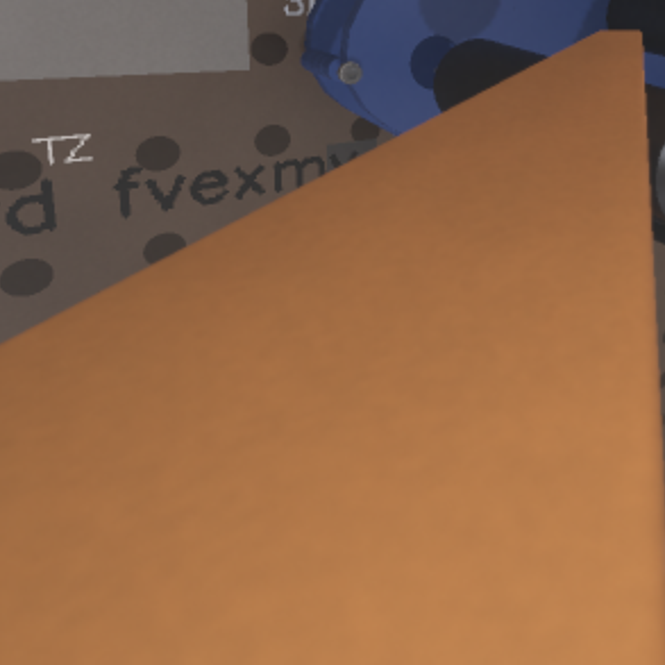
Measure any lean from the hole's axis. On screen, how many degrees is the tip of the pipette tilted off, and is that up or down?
2°, up
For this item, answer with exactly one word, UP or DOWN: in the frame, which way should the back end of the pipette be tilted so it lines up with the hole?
UP
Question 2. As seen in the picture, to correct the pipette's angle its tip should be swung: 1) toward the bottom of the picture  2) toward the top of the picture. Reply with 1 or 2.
1
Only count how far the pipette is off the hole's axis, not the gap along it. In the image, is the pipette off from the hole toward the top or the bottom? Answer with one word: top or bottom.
bottom
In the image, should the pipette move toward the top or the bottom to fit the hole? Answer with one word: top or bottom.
top
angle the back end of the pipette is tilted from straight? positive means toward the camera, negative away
+6°
